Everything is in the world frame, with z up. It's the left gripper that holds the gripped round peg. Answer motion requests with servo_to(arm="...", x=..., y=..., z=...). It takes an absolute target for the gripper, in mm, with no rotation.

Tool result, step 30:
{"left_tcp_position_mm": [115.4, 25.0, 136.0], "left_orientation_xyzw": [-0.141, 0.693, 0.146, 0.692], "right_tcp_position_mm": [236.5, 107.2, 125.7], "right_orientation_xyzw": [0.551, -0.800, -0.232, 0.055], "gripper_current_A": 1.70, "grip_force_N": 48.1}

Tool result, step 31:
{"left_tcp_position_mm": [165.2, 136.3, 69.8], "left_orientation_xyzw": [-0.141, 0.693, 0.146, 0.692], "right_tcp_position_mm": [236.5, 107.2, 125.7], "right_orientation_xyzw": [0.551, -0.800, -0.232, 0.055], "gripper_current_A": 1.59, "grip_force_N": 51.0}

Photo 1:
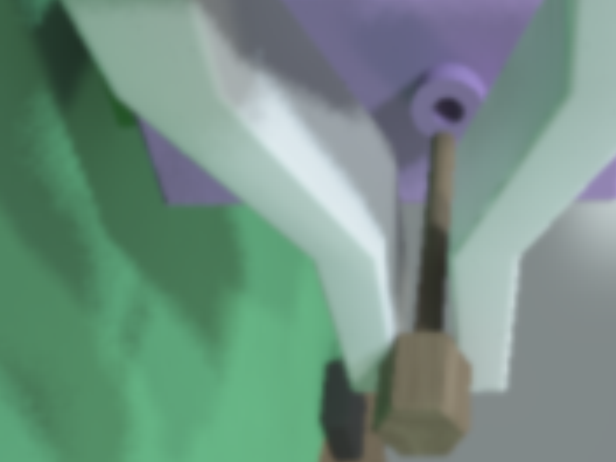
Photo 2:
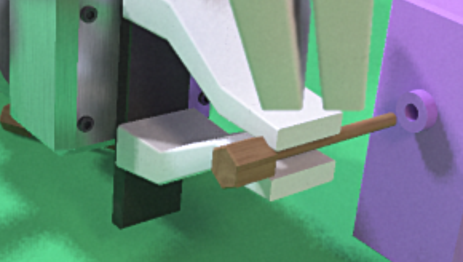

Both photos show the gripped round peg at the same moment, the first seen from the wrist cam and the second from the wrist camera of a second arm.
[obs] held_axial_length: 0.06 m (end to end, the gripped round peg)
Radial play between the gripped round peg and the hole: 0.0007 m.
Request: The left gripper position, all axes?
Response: [165.2, 136.3, 69.8]
